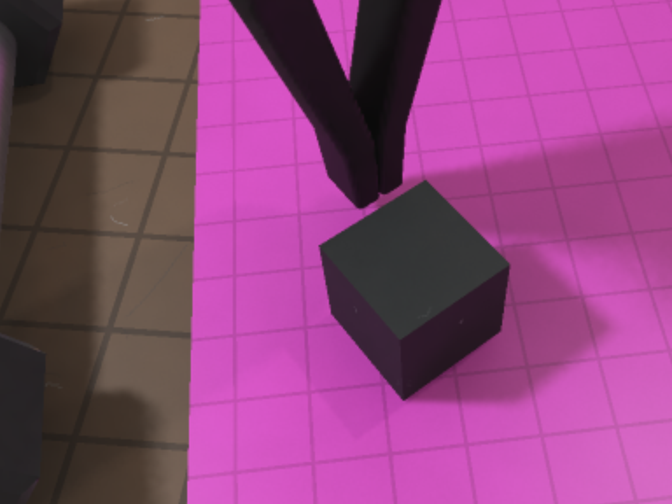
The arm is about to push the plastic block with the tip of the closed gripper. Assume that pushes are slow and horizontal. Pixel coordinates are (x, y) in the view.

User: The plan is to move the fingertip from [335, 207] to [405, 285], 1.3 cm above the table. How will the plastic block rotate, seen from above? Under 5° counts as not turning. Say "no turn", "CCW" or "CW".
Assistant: no turn
